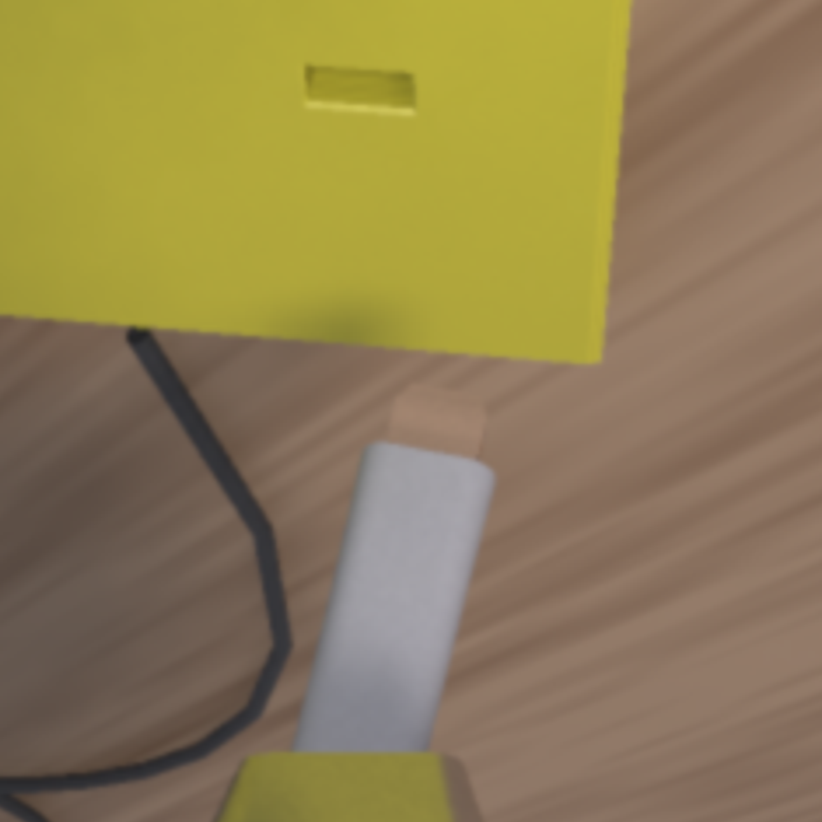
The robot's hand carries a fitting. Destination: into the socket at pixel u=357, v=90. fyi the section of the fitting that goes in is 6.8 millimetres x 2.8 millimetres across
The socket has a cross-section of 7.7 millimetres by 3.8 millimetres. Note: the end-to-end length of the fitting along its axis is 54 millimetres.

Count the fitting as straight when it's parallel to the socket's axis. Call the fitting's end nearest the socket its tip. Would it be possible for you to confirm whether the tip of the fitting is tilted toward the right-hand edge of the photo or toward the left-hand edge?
It is tilted toward the right-hand edge.
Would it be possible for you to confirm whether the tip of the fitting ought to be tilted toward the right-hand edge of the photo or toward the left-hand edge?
It ought to be tilted toward the left-hand edge.
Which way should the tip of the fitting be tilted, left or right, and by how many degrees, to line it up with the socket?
Left, 5 degrees
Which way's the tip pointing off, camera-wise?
Toward the camera.
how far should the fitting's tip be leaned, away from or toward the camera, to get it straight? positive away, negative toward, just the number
+3°
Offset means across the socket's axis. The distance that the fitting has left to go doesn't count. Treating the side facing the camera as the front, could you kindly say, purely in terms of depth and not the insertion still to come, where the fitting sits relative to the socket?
Behind it
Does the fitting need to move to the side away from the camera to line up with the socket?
No
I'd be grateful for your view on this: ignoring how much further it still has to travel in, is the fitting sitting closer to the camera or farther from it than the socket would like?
farther
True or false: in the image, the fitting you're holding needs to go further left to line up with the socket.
True
